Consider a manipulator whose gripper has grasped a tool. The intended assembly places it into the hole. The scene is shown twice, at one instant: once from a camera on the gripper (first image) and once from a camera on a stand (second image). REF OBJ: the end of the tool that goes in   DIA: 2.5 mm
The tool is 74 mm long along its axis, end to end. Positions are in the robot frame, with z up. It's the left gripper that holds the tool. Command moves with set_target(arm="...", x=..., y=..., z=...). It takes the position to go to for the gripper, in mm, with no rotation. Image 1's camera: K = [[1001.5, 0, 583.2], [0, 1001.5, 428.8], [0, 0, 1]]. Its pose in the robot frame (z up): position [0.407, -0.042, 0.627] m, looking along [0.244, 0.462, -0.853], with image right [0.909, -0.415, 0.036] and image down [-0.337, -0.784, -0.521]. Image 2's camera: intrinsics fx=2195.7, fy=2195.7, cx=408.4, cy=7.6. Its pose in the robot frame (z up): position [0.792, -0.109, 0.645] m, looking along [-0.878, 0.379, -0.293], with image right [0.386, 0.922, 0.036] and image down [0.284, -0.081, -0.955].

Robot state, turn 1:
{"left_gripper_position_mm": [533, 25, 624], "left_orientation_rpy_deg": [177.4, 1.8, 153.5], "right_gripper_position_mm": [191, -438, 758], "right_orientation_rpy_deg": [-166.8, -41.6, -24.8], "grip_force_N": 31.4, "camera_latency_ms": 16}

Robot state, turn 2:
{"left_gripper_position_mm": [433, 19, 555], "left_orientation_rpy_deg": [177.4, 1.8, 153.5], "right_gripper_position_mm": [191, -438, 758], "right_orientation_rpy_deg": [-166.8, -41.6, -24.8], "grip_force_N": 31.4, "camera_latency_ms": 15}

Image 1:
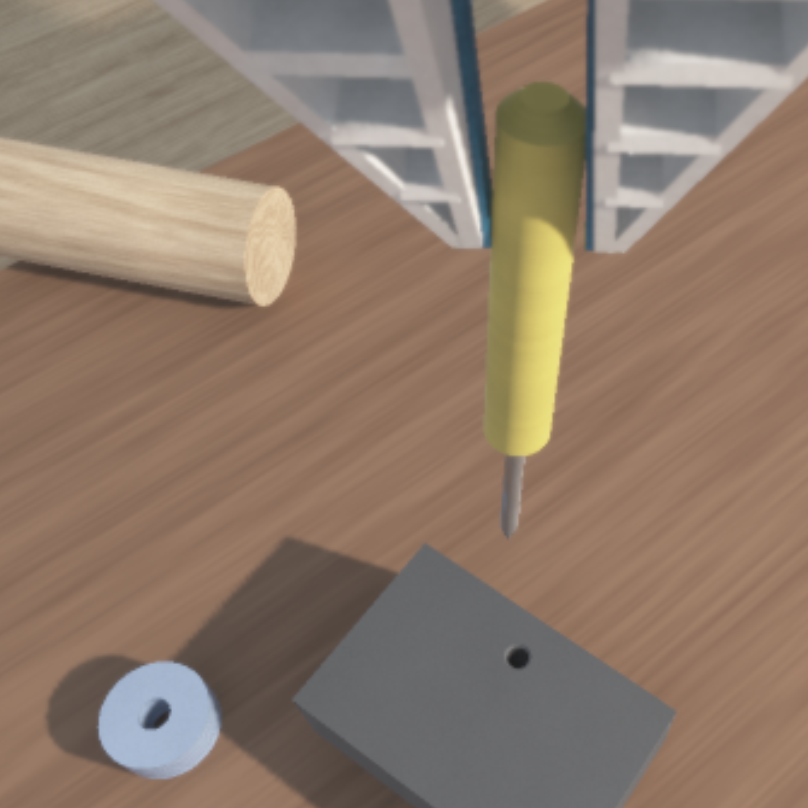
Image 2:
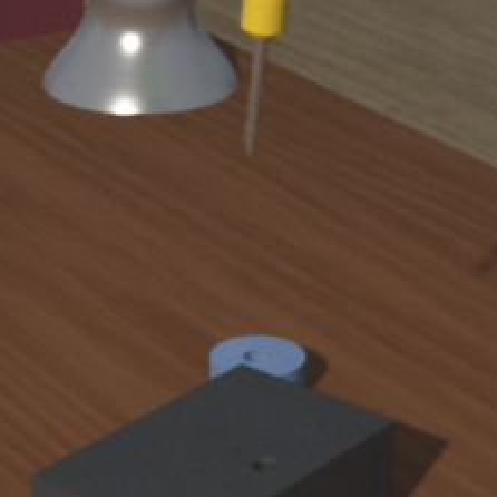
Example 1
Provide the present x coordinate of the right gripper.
191 mm
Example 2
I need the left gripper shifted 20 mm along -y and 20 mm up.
set_target(arm="left", x=433, y=-1, z=575)
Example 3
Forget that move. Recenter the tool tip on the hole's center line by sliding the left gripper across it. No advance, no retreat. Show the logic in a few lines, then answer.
Now at [433, 19, 555]
Move by [2, 4, 0]
x: 433 + 2 = 435
y: 19 + 4 = 23
z: 555 + 0 = 555
So: set_target(arm="left", x=435, y=23, z=555)
